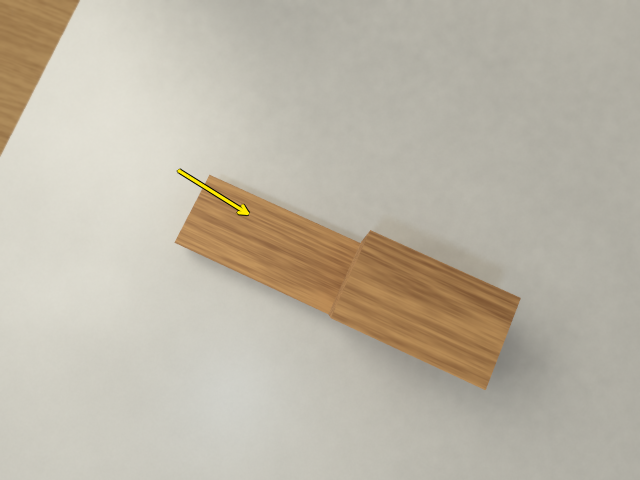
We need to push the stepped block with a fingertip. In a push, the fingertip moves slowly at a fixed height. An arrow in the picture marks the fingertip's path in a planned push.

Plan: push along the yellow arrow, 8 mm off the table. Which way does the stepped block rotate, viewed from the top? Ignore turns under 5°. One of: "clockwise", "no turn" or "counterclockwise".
no turn
